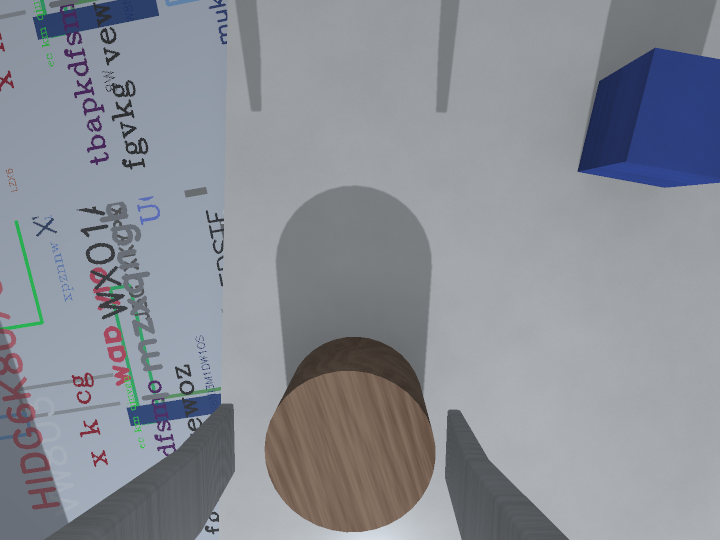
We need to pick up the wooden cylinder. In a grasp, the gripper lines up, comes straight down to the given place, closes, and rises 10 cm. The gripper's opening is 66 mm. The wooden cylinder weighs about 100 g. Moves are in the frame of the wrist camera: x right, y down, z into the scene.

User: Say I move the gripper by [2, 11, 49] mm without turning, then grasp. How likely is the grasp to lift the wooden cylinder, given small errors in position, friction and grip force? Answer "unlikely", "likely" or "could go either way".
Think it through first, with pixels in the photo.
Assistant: Open fingertips: [270, 421] and [427, 426]
Their height above the table: 34 mm
Way in: a finger hits the wooden cylinder at [432, 429].
Answer: unlikely
